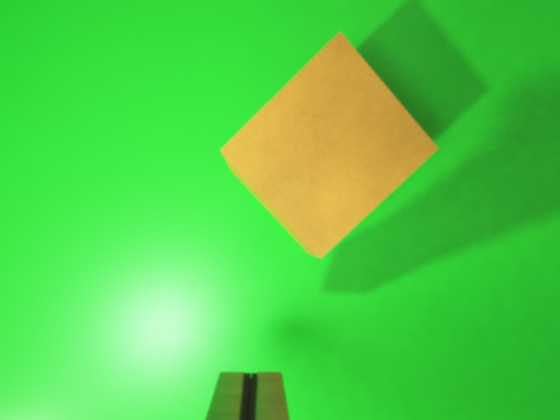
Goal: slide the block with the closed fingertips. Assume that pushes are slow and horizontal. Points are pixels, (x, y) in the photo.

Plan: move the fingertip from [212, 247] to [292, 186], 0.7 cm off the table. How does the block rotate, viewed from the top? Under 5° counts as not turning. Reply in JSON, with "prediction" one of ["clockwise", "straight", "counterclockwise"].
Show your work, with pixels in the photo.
In the photo, it goes mostly right.
The center of mass is at [321, 161]. Projected to the push's height, it's at [318, 166].
The push's line passes through the center of mass.
Pushing right, through the center of mass, slides it with almost no turn.
Answer: {"prediction": "straight"}
